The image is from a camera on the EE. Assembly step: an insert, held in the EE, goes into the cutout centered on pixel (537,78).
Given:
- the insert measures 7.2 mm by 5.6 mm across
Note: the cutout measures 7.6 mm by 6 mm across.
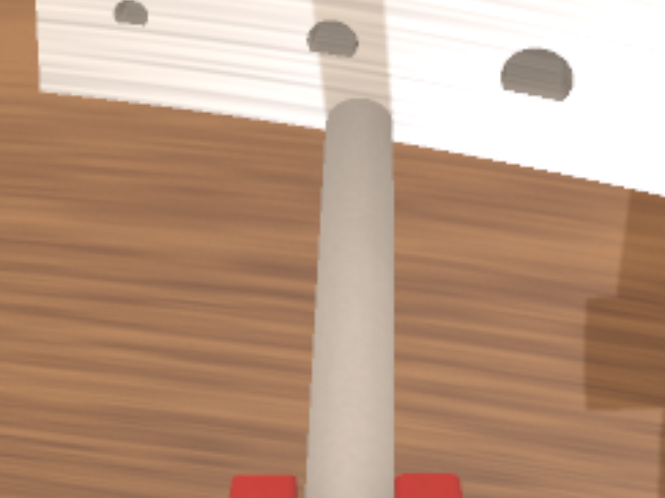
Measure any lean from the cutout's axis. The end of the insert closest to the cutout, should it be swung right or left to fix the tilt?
It should be swung right.

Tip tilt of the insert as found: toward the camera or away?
As found, the tip is tilted 1.7° toward the camera.

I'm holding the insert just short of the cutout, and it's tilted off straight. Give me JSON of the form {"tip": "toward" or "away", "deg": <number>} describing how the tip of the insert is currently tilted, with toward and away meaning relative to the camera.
{"tip": "toward", "deg": 1.7}

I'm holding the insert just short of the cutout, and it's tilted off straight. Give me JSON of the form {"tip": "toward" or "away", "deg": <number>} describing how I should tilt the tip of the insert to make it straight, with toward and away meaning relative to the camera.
{"tip": "away", "deg": 1.7}

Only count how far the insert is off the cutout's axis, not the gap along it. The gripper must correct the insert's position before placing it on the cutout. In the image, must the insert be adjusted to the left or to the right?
To the right

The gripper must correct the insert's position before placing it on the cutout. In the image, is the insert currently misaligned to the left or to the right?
To the left

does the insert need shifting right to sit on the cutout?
yes

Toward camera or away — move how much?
9.0 mm toward the camera.

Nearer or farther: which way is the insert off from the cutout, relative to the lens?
Farther

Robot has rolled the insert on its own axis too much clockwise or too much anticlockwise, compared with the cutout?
anticlockwise
